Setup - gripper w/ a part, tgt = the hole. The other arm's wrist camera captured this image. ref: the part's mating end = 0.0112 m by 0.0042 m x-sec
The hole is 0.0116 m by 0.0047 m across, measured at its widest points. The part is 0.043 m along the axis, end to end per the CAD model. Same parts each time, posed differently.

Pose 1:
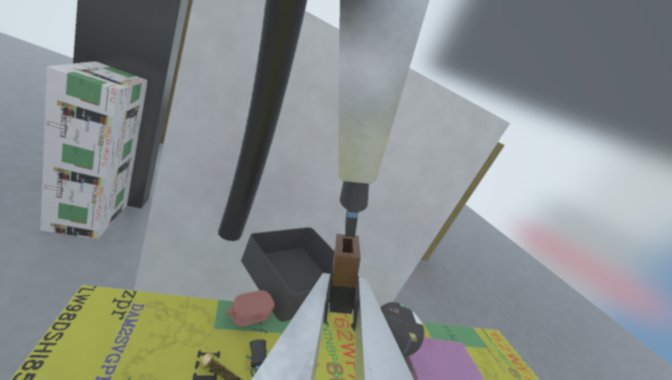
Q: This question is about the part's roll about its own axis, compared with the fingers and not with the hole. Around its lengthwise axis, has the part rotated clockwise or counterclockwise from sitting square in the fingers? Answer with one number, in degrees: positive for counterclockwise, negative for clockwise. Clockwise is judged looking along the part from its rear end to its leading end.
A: 0
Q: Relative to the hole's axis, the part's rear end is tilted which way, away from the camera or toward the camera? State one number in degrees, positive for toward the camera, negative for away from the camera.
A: 0
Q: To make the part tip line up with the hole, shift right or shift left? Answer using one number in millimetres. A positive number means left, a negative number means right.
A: 0.0
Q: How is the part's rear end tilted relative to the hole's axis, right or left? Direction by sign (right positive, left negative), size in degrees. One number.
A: 0
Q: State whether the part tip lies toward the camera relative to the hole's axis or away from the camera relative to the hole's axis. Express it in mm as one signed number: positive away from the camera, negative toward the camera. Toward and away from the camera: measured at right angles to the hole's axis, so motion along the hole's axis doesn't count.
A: 0.0
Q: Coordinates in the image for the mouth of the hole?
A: (347,245)
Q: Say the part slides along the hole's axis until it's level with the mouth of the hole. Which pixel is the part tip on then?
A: (347,245)
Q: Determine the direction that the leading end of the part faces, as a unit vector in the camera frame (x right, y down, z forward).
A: [-0.09, 0.92, 0.38]
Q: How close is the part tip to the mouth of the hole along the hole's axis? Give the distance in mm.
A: 7.5 mm

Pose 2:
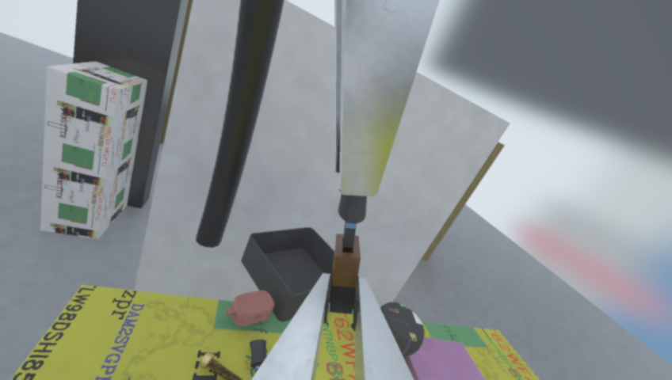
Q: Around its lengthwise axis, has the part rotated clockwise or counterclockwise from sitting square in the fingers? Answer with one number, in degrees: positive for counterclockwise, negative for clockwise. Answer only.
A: -5
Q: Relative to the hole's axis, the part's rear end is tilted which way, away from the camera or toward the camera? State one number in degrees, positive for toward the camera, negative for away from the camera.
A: 0
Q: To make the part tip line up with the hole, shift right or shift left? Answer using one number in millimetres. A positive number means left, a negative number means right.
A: -0.1
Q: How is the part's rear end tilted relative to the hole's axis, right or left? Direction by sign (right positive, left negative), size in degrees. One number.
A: 0
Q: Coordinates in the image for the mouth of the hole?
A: (347,245)
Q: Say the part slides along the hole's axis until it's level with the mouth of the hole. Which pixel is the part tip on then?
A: (347,245)
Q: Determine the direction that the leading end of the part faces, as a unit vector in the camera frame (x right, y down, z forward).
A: [-0.09, 0.92, 0.38]
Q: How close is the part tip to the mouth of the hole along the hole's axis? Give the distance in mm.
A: 2.4 mm

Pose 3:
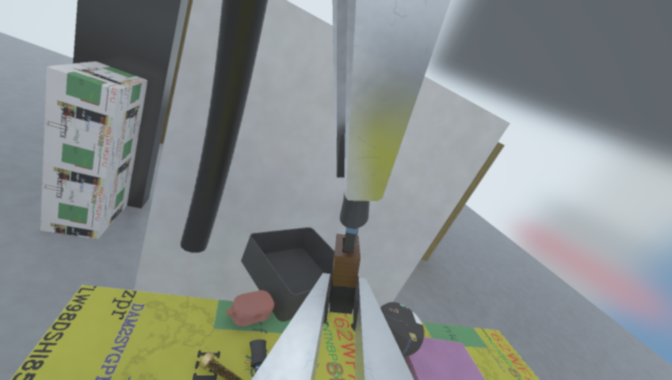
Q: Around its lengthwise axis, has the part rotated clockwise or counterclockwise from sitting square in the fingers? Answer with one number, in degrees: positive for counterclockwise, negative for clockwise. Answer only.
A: -20
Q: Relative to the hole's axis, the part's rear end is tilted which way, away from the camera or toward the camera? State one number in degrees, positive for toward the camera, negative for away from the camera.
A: 0
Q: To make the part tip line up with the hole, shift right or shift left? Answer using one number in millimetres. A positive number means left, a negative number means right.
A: +1.1
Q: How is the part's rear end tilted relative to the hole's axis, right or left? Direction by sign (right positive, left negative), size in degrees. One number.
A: 0
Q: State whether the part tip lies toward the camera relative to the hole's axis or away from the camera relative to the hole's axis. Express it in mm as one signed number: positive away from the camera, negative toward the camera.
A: -2.2
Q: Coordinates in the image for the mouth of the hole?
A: (347,245)
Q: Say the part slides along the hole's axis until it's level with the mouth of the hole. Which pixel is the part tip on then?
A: (349,248)
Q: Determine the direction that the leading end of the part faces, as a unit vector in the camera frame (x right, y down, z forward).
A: [-0.10, 0.92, 0.38]
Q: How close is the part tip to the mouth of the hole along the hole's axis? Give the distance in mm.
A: 1.4 mm

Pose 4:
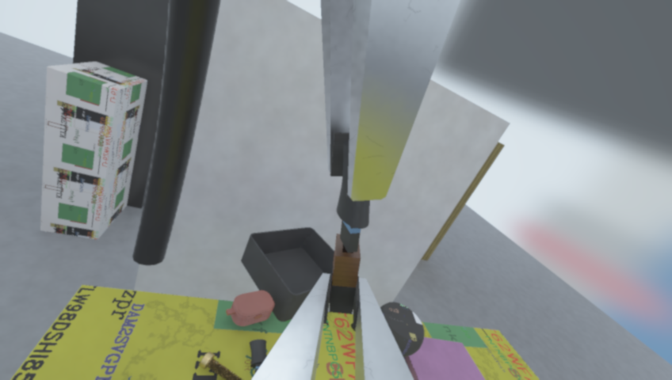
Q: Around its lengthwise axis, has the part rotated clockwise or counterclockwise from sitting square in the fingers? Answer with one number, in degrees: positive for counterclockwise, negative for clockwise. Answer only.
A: 0
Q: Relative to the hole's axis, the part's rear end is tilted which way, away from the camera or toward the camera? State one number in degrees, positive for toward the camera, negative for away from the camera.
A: 0
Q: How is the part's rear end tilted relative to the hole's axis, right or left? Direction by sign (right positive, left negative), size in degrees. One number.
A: 0
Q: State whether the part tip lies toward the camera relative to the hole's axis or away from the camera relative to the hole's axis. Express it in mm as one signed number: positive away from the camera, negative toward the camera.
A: -3.7
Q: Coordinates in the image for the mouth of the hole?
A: (347,245)
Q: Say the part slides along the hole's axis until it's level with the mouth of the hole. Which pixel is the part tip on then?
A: (347,249)
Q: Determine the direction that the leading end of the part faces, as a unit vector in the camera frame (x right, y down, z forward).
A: [-0.09, 0.92, 0.38]
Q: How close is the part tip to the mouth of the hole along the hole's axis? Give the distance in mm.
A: 2.5 mm

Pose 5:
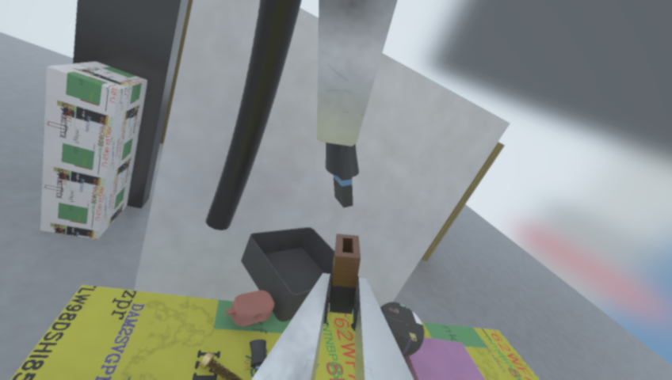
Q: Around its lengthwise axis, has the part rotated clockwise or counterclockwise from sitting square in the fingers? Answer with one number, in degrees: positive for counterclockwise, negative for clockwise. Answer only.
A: +20
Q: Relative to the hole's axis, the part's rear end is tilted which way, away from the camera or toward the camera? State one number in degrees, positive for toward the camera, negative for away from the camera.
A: +2
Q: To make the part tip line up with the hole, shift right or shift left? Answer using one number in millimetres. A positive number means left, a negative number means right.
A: -4.1
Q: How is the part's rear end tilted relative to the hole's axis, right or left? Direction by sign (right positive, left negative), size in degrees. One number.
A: -9
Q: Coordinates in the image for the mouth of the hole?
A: (347,245)
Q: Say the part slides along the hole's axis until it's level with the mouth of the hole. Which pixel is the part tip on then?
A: (338,244)
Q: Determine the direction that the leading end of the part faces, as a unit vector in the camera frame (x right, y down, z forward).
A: [0.06, 0.91, 0.40]
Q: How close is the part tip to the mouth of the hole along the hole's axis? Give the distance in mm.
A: 20.9 mm

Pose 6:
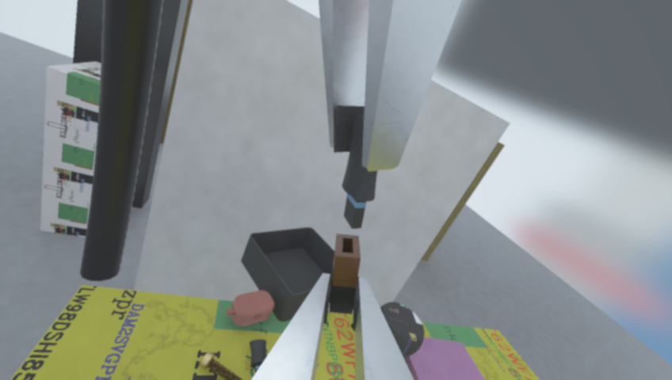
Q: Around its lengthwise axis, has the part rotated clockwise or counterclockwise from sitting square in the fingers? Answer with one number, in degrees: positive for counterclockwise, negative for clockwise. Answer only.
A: -11
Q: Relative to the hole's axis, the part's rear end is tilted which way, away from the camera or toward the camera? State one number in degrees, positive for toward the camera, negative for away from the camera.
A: -2
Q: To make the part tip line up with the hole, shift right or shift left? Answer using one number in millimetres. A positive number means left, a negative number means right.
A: +0.5
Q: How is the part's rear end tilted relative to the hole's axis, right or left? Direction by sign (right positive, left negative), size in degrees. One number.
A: +2
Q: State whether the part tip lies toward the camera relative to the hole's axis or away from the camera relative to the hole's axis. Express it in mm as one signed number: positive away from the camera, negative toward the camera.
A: -1.8
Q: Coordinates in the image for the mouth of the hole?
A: (347,245)
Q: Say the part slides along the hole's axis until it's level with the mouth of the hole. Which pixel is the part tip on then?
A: (348,247)
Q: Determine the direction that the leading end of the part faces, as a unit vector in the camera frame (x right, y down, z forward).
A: [-0.14, 0.93, 0.35]
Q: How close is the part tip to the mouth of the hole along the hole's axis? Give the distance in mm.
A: 12.6 mm

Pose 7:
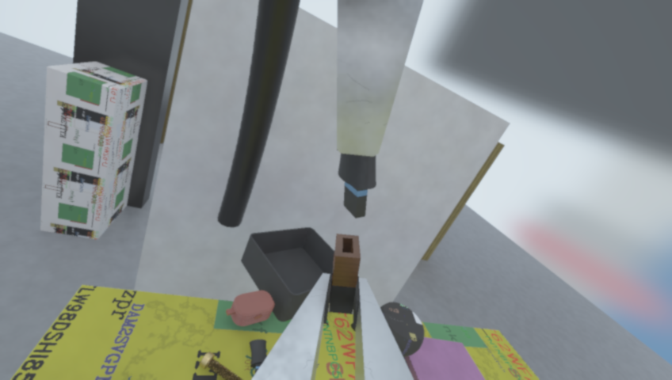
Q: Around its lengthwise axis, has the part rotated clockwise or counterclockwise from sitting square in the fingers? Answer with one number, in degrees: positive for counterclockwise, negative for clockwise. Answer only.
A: +25
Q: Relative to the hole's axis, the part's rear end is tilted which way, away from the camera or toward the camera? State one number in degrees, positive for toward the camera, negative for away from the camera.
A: +3
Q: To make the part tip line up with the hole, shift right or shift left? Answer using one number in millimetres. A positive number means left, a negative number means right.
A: +0.7
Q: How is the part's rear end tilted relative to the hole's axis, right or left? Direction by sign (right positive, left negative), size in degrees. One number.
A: -3
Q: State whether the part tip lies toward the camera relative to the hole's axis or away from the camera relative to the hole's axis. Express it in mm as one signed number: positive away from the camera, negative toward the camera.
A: -4.8
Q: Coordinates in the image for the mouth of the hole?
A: (347,245)
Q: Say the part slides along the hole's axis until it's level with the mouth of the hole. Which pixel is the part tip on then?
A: (348,251)
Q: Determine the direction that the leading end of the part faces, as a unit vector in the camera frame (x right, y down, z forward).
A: [-0.03, 0.91, 0.42]
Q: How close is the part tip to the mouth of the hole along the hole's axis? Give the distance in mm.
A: 19.4 mm

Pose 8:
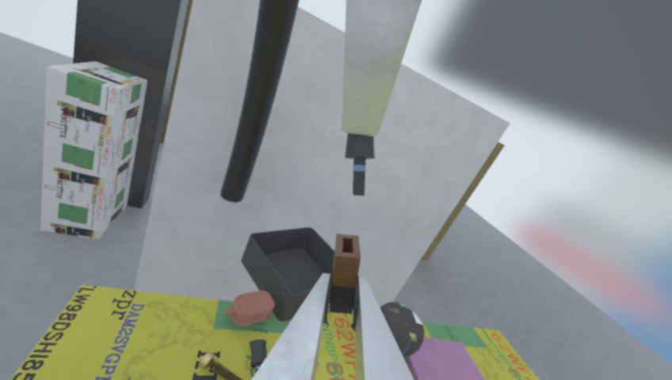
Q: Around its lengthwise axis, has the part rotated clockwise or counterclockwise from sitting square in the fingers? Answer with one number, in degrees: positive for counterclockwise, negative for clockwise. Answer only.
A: 0
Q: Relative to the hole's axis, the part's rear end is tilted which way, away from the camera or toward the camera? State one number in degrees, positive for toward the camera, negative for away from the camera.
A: -18
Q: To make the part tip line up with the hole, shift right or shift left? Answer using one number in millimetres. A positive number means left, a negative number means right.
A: +1.5
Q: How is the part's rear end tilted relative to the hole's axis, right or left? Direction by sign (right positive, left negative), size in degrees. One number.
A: -6
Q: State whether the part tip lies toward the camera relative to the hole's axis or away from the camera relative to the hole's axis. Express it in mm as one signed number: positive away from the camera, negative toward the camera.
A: -1.9
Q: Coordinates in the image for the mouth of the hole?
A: (347,245)
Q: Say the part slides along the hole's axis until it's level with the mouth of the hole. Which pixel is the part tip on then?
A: (350,247)
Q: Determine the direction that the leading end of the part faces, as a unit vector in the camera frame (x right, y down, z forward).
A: [-0.03, 1.00, 0.08]
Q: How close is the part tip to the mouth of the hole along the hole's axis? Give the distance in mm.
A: 25.7 mm
